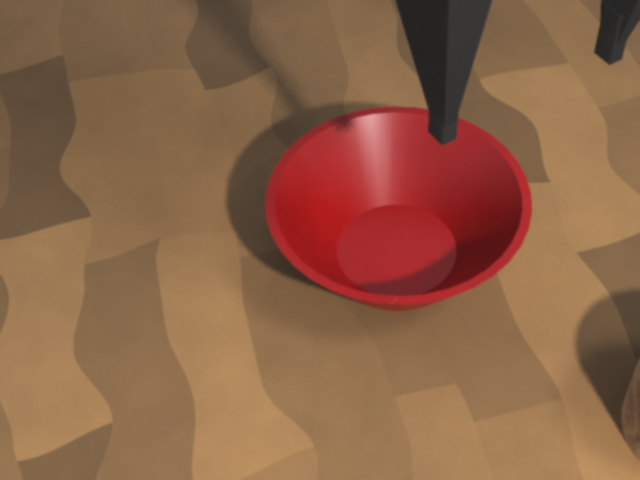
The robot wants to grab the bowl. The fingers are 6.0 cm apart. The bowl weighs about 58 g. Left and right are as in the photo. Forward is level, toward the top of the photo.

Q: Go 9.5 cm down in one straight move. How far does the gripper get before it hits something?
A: About 7.4 cm
